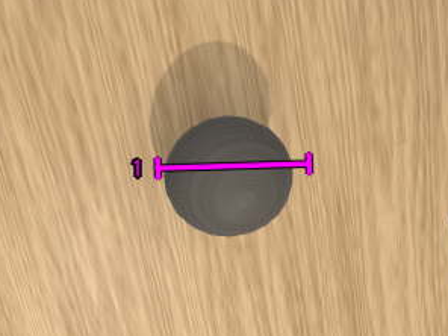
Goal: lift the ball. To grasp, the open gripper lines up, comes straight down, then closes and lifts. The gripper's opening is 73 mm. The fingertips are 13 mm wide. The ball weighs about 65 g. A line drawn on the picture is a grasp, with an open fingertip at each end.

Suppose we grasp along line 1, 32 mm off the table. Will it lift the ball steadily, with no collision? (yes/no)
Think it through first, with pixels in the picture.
Open fingertips: [157, 168] and [309, 163]
Way in: clear.
The fingers overlap it by 27 mm from their tips.
Width at the pads: 56 mm
Once gripped, the pads press on it about 15° from head-on.
Weight: about 65 g
Center of mass: [226, 176], 6 mm horizontally from the middle of where it's gripped
The pads can hold that.
Answer: yes
